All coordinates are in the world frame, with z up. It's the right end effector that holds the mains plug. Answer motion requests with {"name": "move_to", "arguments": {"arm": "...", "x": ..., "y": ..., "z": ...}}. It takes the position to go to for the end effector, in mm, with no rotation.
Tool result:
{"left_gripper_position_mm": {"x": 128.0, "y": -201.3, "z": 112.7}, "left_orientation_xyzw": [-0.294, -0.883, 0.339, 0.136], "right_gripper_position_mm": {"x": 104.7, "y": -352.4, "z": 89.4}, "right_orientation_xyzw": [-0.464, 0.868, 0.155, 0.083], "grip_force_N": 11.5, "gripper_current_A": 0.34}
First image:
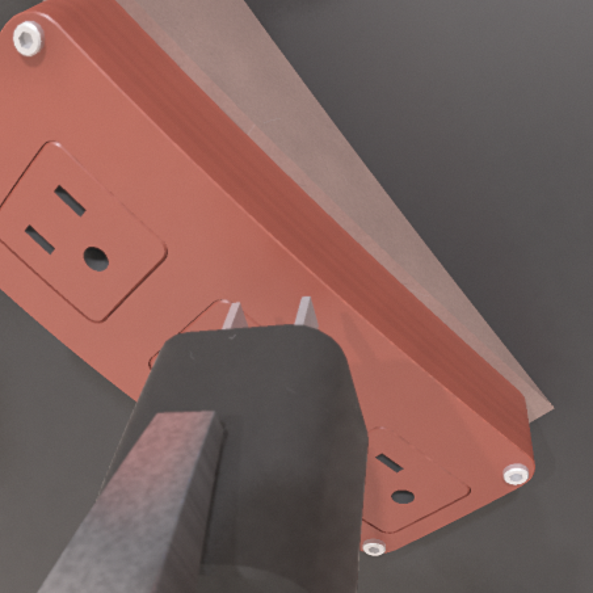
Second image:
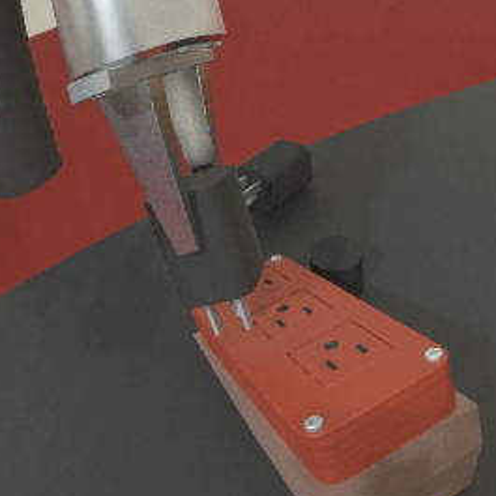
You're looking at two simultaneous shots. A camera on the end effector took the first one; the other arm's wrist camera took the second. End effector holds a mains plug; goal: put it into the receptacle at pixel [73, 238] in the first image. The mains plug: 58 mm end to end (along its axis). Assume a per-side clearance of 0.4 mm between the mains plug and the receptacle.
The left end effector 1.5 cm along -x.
{"name": "move_to", "arguments": {"arm": "left", "x": 113.0, "y": -201.3, "z": 112.7}}
